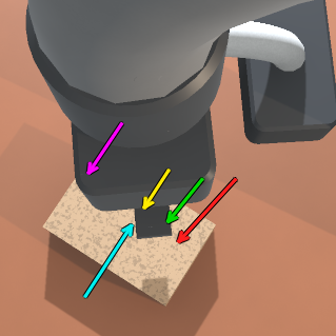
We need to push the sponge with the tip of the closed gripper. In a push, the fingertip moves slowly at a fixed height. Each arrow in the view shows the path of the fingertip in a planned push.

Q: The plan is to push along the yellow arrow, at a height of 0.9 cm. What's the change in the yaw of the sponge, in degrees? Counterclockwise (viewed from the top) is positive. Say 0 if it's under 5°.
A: 0
